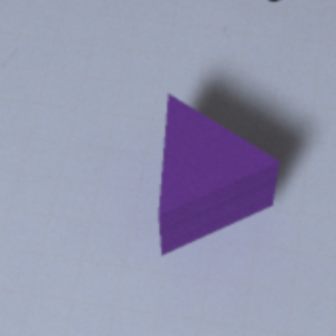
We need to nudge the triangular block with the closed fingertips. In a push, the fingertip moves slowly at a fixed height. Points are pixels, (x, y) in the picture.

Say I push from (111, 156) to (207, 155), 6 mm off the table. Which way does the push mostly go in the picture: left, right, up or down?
right

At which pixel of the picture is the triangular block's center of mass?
(201, 178)

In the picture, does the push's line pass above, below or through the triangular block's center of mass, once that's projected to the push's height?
Above it

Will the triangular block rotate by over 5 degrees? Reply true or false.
true
